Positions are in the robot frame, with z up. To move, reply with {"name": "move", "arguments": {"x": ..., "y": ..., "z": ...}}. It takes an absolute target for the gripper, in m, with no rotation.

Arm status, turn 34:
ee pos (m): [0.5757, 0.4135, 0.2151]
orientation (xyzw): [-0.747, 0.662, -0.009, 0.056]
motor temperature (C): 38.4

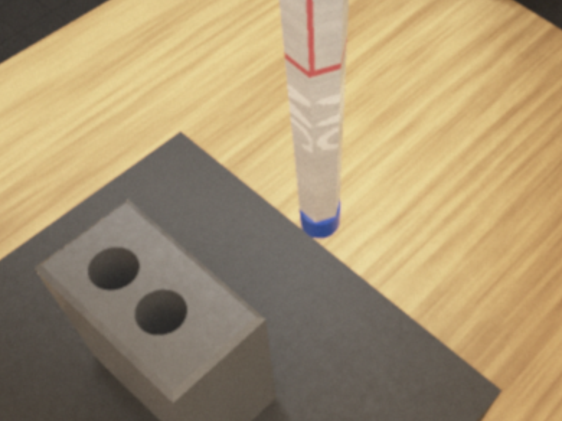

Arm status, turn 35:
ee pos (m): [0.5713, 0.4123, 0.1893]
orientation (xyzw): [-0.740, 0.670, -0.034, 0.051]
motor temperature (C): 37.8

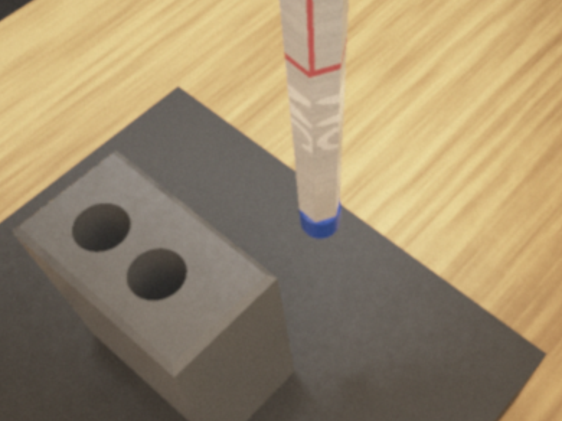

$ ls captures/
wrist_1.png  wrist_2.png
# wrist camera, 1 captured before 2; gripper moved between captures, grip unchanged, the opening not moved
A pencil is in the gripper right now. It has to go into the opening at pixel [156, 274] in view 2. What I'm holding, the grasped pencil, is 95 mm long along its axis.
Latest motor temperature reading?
37.8 C
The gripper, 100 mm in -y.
{"name": "move", "arguments": {"x": 0.5713, "y": 0.3123, "z": 0.1893}}
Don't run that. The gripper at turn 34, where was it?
[0.5757, 0.4135, 0.2151]
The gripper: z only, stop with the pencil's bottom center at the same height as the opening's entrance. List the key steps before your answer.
Now at [0.5713, 0.4123, 0.1893]
Move by [0.0000, 0.0000, -0.0132]
x: 0.5713 + 0.0000 = 0.5713
y: 0.4123 + 0.0000 = 0.4123
z: 0.1893 - 0.0132 = 0.1761
Answer: {"name": "move", "arguments": {"x": 0.5713, "y": 0.4123, "z": 0.1761}}
